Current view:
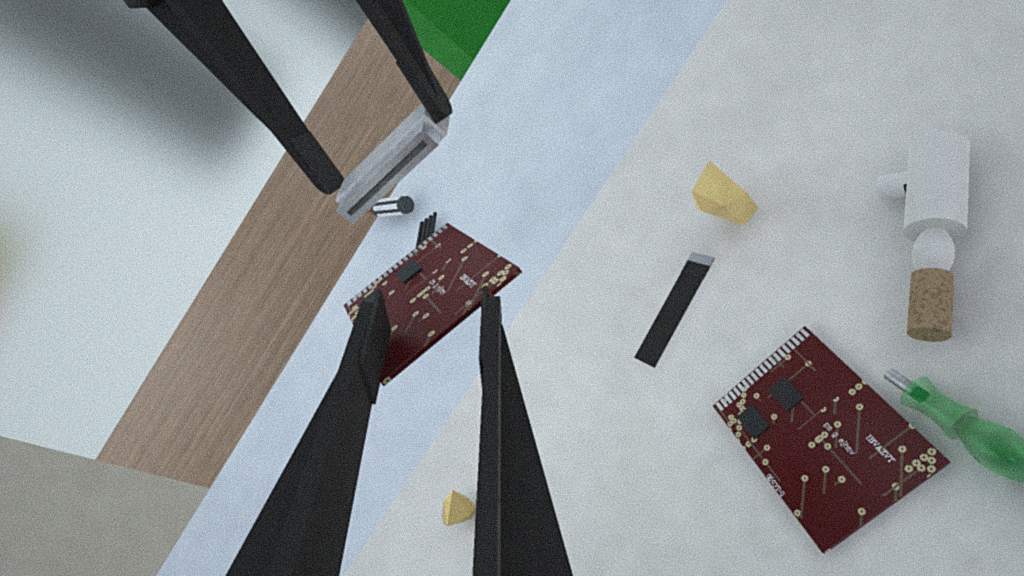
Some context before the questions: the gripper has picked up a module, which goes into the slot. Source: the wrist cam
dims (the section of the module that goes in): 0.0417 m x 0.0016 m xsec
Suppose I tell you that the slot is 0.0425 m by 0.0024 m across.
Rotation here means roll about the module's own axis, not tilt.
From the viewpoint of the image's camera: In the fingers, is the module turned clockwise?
No
